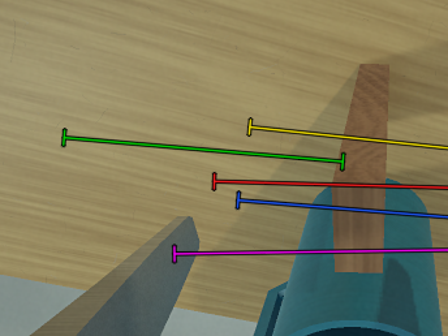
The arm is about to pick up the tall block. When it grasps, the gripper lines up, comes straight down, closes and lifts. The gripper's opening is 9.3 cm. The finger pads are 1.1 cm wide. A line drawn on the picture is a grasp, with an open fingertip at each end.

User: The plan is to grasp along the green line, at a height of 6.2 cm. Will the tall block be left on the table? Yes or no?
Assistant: Yes
